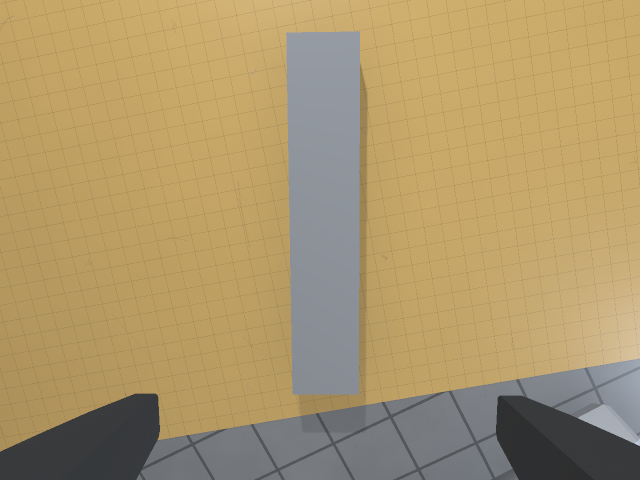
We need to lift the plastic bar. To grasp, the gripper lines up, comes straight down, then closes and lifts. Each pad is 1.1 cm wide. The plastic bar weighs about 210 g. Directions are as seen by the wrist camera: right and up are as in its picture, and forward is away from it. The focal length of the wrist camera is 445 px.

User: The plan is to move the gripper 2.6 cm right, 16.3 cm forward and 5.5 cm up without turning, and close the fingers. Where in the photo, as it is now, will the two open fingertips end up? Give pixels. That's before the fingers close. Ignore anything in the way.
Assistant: (296, 221) and (433, 221)

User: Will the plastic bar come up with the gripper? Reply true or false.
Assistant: false
